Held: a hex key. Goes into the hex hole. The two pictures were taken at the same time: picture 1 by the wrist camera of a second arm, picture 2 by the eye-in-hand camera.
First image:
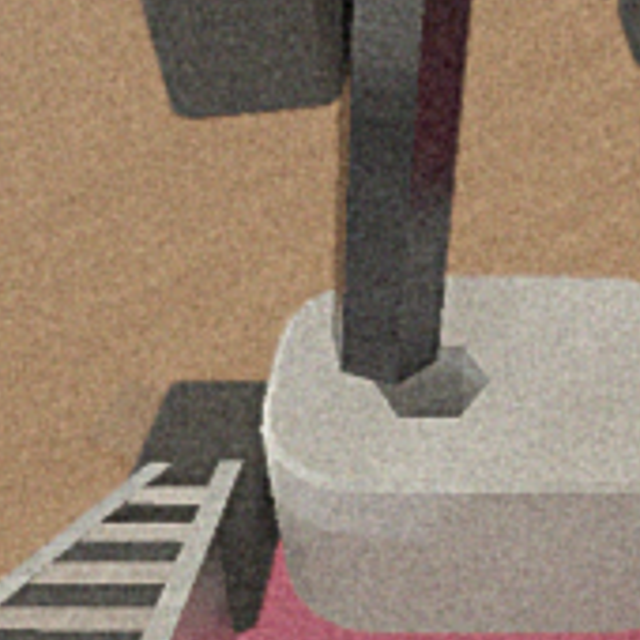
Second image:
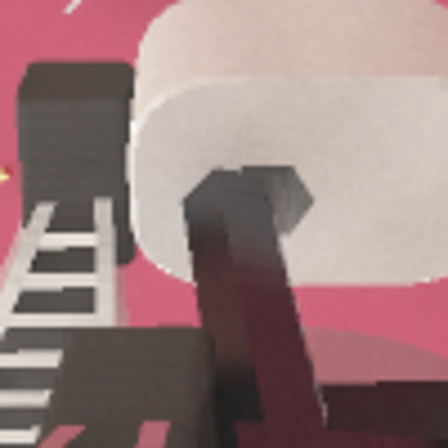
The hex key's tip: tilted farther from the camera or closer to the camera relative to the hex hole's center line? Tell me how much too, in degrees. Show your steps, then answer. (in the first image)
If it were straight, the hex key would be seen about 47° from end-on
It's seen about 49° from end-on
Its rear end leans 49 - 47 = 2° farther from the camera, so its tip points closer to the camera
=> 2° closer

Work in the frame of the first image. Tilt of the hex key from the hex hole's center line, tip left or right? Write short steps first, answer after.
Tip at [384, 352]
20 mm back along its center line: [399, 111]
If it were straight, that would be at [365, 116]
The difference has a component of 33.8 px right
At about 16.11 px/mm, that's 33.8 / 16.11 = 2.1 mm
Its rear end leans asin(2.1 / 20) = 6° that way, so its tip points left
=> Left

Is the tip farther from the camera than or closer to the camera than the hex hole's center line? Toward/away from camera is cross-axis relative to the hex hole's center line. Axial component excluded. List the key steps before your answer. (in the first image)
The first image: tip at [384, 352], hex hole at [431, 380]
The second image: tip at [227, 203], hex hole at [266, 201]
Let g be the gap along the axis, d the offset away from the first image's camera, and s the offset to the right in the first image
s ≈ -3.3 mm
In the first image it looks 2.2 mm out along the axis: 0.71 g + 0.7 d + 0.02 s = 2.2
In the second image it looks -0.1 mm out along the axis: 0.57 g - 0.82 d - 0.04 s = -0.1
Solving: g = 1.7 mm, d = 1.5 mm
=> Farther

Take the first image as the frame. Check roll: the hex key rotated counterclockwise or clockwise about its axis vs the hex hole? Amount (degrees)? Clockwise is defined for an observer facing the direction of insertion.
13° clockwise

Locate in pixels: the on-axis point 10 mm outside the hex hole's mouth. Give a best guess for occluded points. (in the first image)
[426, 273]

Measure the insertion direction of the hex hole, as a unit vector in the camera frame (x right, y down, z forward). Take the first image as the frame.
[-0.01, 0.83, 0.56]

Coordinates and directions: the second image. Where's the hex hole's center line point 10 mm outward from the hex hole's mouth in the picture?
[271, 272]

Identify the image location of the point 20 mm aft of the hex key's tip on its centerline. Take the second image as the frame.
[258, 350]

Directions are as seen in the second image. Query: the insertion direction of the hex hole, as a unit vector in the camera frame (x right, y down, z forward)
[-0.09, -0.52, 0.85]

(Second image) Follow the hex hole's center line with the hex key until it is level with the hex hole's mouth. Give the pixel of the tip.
[227, 191]

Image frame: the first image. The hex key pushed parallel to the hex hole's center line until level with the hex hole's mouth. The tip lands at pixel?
[385, 370]
